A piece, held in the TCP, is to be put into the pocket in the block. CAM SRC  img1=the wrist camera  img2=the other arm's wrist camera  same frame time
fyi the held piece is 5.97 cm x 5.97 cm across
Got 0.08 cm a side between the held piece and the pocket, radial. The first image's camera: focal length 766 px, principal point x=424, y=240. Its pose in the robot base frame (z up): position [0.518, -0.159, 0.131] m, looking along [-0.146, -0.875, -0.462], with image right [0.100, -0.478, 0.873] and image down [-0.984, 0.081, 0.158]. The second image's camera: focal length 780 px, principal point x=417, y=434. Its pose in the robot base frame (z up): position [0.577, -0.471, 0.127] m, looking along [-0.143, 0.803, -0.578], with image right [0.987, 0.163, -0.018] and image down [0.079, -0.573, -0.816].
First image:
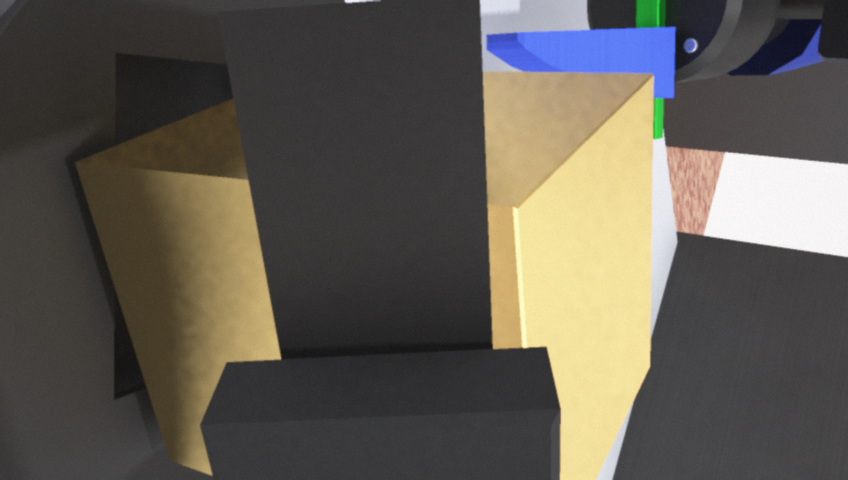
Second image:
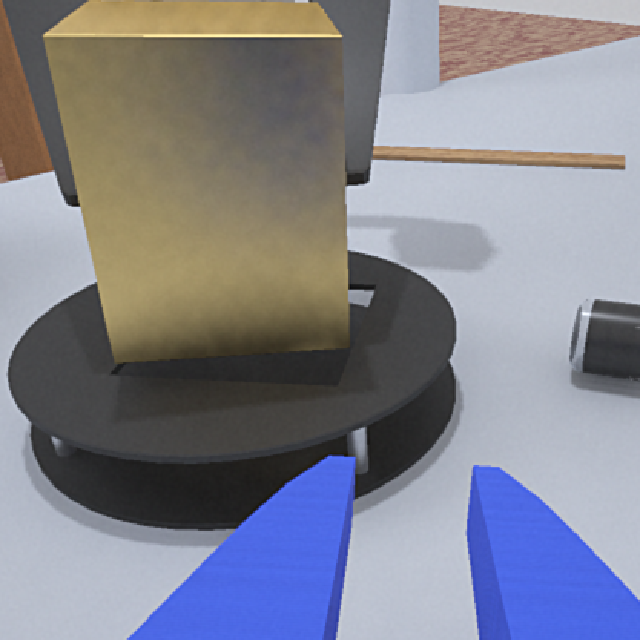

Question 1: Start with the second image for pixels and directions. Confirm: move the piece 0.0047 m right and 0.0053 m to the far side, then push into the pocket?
No. That move goes the wrong way. Tilt the piece's back end 3° left, pivoting on its leading end. Twist it 18° clockwise, as seen from its back end. Shift the piece 0.0047 m right and 0.0053 m to the near side. Then push it straight in.
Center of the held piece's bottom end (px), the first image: x=240, y=251
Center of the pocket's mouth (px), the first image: x=237, y=216
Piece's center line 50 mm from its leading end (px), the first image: x=460, y=287
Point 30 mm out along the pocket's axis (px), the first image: x=357, y=239
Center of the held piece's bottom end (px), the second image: x=235, y=306
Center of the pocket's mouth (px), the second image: x=255, y=325
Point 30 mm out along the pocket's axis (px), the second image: x=239, y=225
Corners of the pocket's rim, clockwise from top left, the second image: x=191, y=278, x=376, y=284, x=337, y=386, x=108, y=375
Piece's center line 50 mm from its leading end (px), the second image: x=214, y=126
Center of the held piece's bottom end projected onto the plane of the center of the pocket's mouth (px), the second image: x=237, y=319
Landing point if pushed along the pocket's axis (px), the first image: x=225, y=248
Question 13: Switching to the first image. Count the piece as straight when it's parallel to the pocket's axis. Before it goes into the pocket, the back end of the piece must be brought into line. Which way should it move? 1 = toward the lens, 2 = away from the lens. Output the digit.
2
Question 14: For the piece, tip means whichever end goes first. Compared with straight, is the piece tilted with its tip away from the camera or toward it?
It's tilted with its tip away from the camera.
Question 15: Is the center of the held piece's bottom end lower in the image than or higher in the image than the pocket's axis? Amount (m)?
Lower, 0.0069 m
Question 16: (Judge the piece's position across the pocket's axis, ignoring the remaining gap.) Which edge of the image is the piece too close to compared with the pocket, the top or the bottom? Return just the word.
bottom
